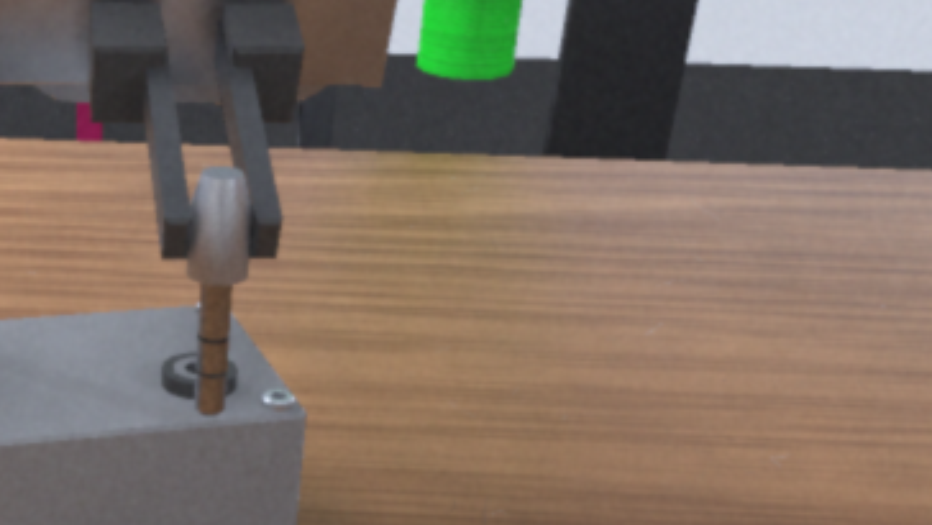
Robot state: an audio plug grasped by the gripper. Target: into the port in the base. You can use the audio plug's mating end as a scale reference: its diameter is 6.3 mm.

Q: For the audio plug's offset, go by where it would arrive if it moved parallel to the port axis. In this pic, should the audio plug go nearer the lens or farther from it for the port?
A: Farther

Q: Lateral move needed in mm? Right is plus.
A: -2.5 mm

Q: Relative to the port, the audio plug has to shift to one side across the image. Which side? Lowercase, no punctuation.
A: left
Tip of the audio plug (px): (209, 411)
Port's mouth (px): (199, 368)
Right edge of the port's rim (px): (214, 369)
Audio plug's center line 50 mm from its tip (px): (222, 174)
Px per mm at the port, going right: 4.6
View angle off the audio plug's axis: 63°

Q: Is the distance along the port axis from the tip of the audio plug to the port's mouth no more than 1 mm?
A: Yes
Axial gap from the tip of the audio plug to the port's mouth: 0.2 mm
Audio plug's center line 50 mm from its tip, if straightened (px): (222, 174)
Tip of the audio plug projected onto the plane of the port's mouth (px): (209, 412)
